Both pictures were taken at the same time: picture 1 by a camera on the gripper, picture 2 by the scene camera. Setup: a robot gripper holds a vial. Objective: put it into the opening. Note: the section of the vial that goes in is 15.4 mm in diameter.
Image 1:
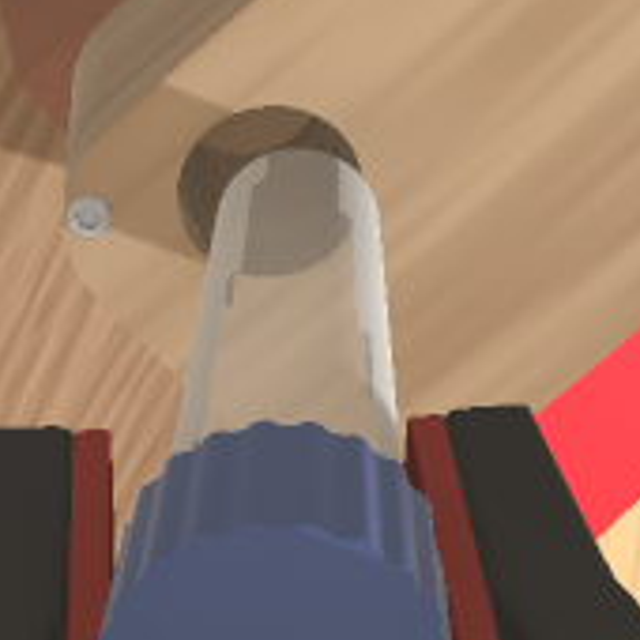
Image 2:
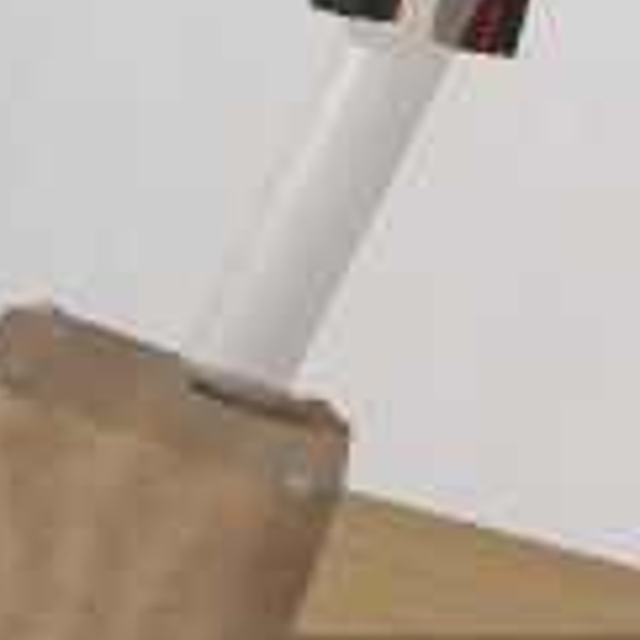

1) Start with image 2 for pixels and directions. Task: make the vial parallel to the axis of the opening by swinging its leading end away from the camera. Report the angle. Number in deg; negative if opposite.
2

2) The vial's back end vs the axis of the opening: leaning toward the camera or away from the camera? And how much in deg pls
away, 2°

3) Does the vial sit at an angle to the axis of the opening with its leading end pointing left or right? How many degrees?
left, 7°
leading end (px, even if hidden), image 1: [297, 222]
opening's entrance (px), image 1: [270, 193]
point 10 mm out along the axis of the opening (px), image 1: [279, 232]
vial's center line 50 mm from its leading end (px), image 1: [287, 445]
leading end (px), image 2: [226, 387]
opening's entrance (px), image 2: [248, 402]
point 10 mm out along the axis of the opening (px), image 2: [271, 336]
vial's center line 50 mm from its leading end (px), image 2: [383, 68]
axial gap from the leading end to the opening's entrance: 1.0 mm
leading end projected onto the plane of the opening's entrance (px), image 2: [224, 394]
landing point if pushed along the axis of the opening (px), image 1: [296, 218]

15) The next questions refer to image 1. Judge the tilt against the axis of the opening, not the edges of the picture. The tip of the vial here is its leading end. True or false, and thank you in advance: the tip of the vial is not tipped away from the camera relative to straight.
False

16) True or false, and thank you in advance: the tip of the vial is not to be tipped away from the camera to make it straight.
True
